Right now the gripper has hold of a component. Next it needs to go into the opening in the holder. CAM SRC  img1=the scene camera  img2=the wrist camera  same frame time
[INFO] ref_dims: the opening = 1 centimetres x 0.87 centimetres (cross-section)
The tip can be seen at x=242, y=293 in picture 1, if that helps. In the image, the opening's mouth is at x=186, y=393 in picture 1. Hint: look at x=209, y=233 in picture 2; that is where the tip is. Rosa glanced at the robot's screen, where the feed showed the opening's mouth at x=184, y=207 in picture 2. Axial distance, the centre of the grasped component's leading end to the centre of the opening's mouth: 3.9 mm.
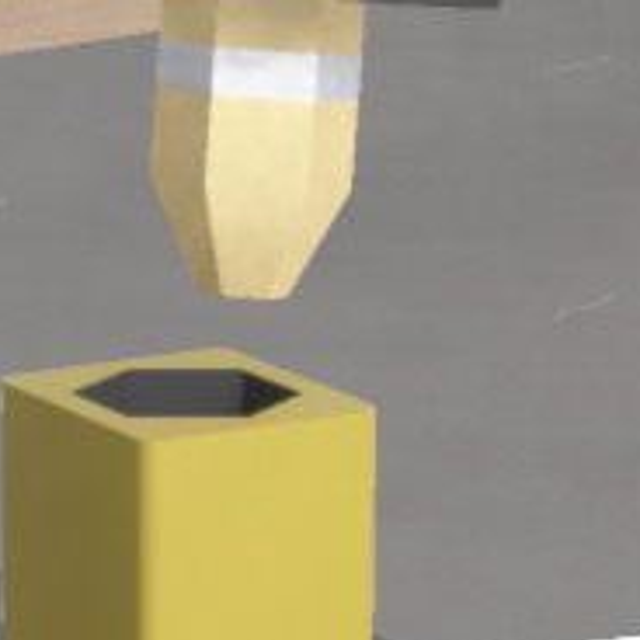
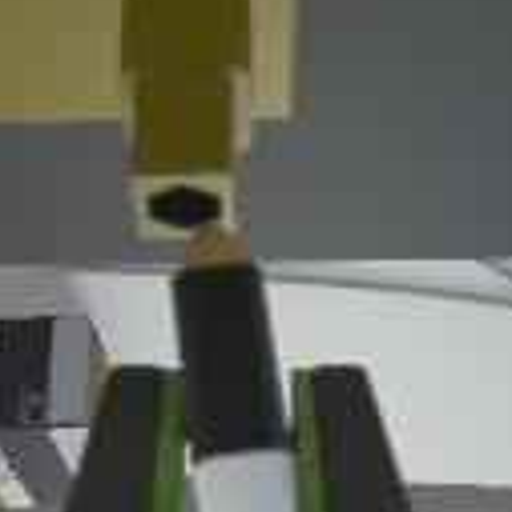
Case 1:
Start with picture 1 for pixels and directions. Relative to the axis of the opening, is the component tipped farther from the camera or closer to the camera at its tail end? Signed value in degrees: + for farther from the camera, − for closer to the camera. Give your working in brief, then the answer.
If it were straight, the component would be seen about 77° from end-on
It's seen about 85° from end-on
Its tail end leans 85 - 77 = 8° farther from the camera, so its tip points closer to the camera
Final answer: 8

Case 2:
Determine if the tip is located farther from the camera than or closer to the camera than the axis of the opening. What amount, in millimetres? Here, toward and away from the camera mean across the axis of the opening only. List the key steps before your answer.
Picture 1: tip at x=242, y=293, opening at x=186, y=393
Picture 2: tip at x=209, y=233, opening at x=184, y=207
Let g be the gap along the axis, d the offset away from picture 1's camera, and s the offset to the right in picture 1
s ≈ 2.4 mm
In picture 1 it looks 4.3 mm out along the axis: 0.97 g + 0.24 d = 4.3
In picture 2 it looks 2.9 mm out along the axis: 0.83 g - 0.5 d + 0.25 s = 2.9
Solving: g = 3.9 mm, d = 2.0 mm
Final answer: Farther, 2.0 mm

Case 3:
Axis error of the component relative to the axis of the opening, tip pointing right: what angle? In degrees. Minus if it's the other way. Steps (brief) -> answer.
Tip at x=242, y=293
10 mm back along its center line: x=259, y=59
If it were straight, that would be at x=243, y=61
The difference has a component of 16.3 px right
At about 23.57 px/mm, that's 16.3 / 23.57 = 0.7 mm
Its tail end leans asin(0.7 / 10) = 4° that way, so its tip points left
Final answer: -4

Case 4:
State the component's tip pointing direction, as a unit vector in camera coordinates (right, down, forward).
[-0.08, 0.98, 0.20]

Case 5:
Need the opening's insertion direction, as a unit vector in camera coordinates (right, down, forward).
[-0.01, 0.94, 0.33]

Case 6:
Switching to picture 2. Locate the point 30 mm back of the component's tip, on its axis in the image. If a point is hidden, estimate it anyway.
x=242, y=463

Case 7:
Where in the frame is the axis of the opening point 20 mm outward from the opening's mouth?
x=180, y=358

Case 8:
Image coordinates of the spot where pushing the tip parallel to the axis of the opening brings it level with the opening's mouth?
x=210, y=205

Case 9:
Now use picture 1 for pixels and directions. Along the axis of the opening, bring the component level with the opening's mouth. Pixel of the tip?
x=241, y=382

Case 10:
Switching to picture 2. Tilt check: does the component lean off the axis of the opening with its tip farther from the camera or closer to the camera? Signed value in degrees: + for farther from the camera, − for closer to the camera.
5

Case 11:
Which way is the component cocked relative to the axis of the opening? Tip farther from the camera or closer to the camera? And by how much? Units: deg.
Farther, 5°
